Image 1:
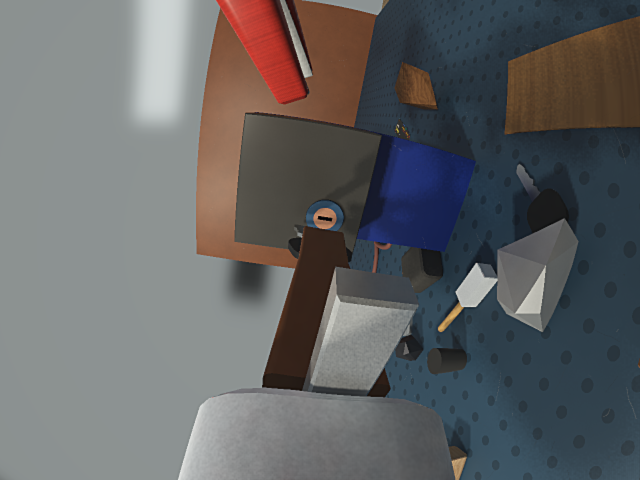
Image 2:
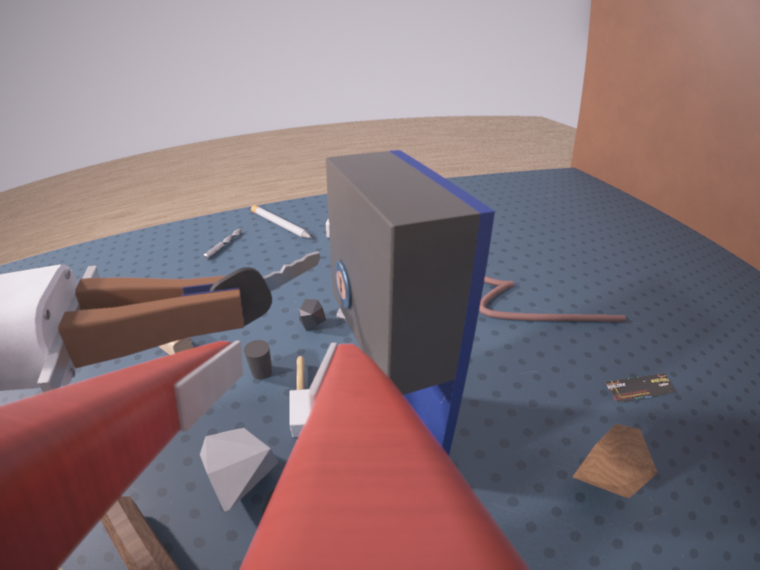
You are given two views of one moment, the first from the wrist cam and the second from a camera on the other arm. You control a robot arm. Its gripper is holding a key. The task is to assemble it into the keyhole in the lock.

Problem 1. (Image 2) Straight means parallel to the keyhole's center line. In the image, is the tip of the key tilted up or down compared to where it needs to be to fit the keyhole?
up
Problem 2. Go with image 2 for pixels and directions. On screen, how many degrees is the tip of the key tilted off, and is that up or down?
18°, up
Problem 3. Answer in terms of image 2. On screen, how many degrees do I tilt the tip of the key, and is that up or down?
18°, down
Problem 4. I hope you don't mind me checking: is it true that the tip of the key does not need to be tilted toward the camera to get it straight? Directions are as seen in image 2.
No
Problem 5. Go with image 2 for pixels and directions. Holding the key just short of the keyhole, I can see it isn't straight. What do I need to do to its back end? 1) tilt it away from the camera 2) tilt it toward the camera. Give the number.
1
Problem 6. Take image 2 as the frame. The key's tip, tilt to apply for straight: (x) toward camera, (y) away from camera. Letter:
x
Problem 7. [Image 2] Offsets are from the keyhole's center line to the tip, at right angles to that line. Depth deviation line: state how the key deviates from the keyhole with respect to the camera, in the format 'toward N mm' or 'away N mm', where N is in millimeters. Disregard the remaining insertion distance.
toward 5.8 mm
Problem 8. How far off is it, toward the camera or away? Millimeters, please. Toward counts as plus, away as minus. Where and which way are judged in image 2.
+5.8 mm
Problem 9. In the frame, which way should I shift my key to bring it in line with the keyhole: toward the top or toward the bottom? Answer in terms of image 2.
bottom
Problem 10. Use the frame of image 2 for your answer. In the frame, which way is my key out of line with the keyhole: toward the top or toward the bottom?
top
